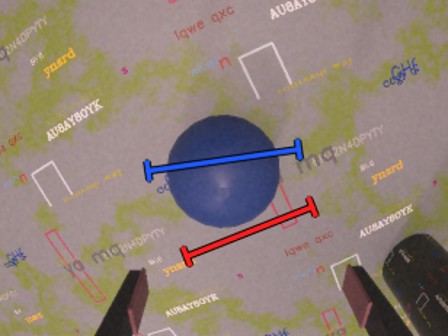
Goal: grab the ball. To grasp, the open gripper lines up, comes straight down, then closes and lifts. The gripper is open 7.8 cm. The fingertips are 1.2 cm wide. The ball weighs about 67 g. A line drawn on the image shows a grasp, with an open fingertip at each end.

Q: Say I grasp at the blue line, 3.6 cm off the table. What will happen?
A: It's held firmly, and lifts cleanly.
